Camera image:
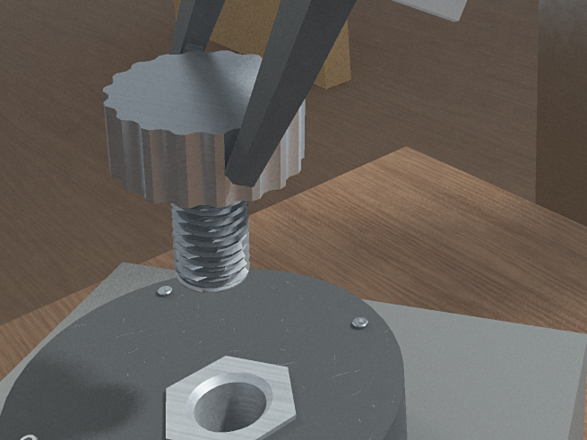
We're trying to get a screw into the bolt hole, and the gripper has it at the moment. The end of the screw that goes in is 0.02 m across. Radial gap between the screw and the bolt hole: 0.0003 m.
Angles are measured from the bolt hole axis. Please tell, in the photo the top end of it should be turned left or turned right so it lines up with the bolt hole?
left
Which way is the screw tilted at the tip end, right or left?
Left
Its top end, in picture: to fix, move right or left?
left
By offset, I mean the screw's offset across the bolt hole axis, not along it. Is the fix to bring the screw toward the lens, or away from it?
Toward the lens, 1.2 mm.
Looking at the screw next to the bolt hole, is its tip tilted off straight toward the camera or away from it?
Its tip is tilted off away from the camera.
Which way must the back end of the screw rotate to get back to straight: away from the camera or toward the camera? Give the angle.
Away from the camera, 3.6°
